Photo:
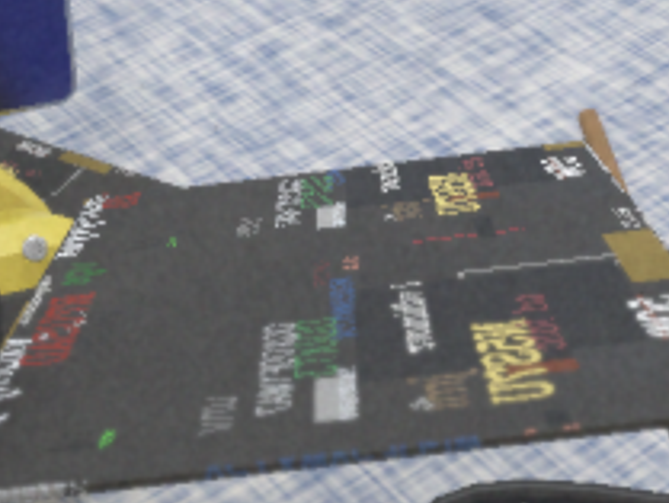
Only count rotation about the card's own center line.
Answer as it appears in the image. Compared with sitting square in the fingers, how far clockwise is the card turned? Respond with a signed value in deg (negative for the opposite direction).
-7
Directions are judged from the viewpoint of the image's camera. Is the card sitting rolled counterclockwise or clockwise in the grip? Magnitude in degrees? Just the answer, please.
7° counterclockwise
